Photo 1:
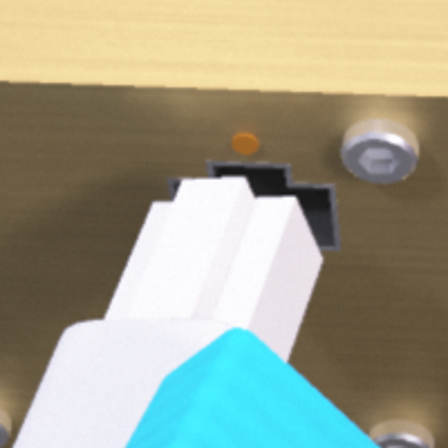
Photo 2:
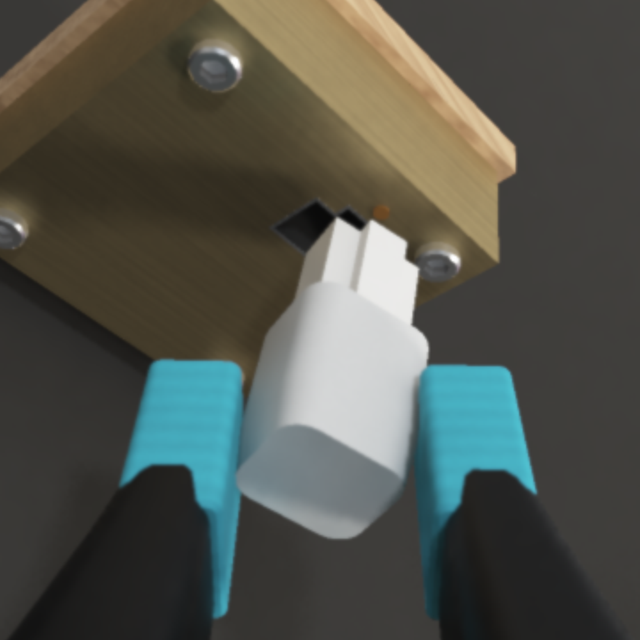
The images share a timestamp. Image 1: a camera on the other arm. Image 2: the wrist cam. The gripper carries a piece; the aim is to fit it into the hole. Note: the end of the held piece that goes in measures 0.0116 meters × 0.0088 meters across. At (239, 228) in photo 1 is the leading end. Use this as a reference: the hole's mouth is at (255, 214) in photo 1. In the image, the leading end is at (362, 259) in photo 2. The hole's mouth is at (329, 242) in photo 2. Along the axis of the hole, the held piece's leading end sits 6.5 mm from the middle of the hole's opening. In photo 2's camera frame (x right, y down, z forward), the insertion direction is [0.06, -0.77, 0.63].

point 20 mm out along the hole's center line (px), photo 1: (222, 422)
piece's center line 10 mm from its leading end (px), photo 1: (201, 327)
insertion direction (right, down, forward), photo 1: [0.08, -0.79, 0.61]
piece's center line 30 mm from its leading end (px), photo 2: (327, 441)
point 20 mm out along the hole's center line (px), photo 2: (314, 367)
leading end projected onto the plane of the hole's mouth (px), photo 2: (366, 221)
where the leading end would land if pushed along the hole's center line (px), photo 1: (249, 163)
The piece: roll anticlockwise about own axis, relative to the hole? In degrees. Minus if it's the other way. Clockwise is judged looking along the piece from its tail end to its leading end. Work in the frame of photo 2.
15.1
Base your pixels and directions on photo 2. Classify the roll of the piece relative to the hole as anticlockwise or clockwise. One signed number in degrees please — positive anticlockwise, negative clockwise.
15.1
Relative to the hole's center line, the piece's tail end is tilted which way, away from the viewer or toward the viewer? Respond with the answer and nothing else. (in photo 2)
toward
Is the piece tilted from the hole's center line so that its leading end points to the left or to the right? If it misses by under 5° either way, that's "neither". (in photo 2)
neither
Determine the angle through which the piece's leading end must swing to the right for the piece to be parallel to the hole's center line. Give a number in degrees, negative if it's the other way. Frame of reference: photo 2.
-3.8
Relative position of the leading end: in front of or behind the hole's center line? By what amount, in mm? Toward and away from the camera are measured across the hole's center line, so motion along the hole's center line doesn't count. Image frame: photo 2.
in front, 4.3 mm
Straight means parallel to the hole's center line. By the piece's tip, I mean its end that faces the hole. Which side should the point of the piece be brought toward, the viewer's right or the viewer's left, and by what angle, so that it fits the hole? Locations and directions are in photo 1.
The viewer's left, 9.0°
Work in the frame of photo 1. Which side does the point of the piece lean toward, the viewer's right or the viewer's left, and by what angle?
The viewer's right, 9.0°
